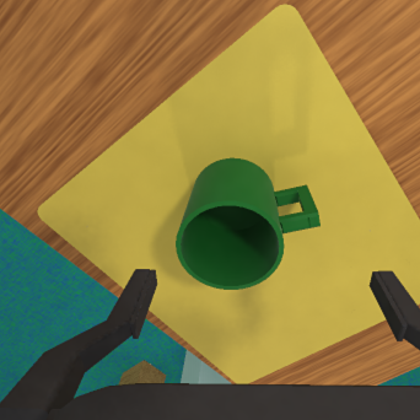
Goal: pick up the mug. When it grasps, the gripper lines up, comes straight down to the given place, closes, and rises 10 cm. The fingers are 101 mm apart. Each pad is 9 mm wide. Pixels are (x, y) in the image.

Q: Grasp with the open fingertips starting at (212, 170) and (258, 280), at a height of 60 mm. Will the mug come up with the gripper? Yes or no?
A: Yes
